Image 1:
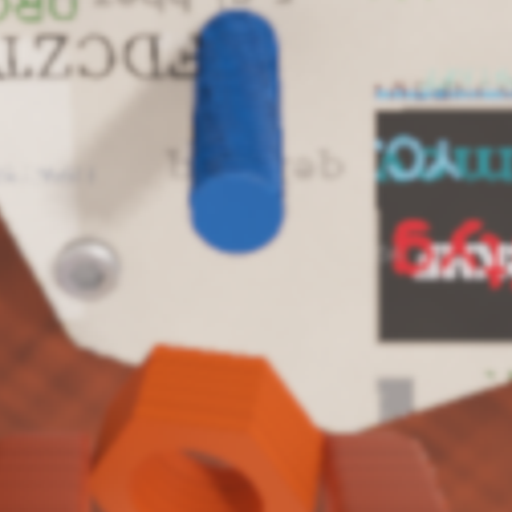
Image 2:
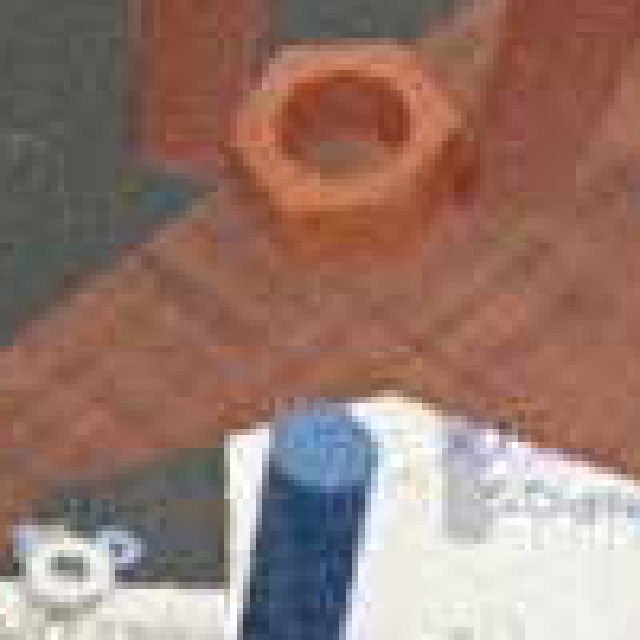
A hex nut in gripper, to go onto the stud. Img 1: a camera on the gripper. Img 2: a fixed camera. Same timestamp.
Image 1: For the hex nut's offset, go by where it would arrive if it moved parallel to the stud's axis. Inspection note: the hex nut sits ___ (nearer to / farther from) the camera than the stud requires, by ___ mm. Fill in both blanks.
Nearer to, 0.7 mm
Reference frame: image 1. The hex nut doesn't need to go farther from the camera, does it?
Yes, it does.
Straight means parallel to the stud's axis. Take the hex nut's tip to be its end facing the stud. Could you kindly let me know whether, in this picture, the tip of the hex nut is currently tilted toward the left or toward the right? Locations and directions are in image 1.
The tip is tilted toward the right.
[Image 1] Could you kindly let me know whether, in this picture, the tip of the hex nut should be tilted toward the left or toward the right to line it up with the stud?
The tip should be tilted toward the left.
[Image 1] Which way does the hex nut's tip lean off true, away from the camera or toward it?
Toward
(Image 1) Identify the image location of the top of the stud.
[236, 216]
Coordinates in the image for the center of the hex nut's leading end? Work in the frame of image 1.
[215, 418]
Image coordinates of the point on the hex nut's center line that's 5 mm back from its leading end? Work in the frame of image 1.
[201, 478]
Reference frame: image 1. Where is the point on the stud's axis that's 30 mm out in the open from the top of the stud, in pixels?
[234, 496]
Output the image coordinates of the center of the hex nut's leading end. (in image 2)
[348, 191]
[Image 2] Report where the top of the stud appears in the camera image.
[324, 445]
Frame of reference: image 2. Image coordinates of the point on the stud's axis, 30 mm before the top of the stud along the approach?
[379, 131]
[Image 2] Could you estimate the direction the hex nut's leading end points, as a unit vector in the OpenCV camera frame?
[0.10, 0.52, 0.85]
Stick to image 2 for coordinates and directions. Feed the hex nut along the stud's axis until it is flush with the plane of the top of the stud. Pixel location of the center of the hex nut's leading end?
[305, 436]
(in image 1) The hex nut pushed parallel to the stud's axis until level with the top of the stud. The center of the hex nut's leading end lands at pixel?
[220, 208]
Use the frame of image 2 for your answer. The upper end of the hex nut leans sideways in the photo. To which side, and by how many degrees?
Left, 9°
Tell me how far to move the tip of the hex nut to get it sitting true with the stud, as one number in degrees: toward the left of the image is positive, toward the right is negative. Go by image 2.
9°
